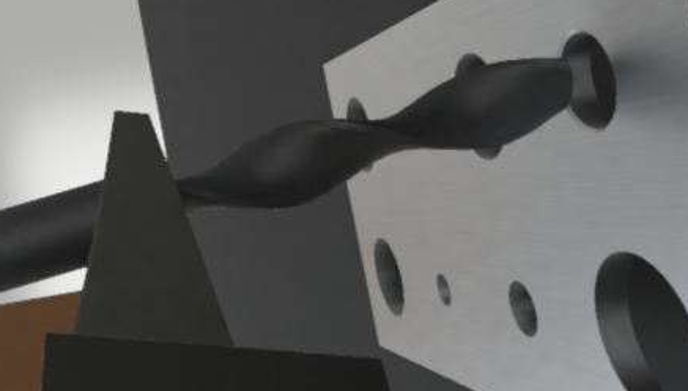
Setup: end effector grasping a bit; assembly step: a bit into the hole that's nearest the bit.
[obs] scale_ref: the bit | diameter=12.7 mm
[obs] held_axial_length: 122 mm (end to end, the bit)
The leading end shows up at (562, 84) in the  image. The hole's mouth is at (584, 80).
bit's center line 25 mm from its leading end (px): (402, 131)
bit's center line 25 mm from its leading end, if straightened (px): (404, 111)
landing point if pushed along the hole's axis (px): (583, 80)
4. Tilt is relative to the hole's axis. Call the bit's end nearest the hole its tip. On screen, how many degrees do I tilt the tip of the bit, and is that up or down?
7°, down
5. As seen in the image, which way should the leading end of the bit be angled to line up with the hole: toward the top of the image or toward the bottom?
bottom
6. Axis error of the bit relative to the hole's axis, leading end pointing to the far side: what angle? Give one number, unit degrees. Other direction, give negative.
-9
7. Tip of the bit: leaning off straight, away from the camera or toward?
Toward
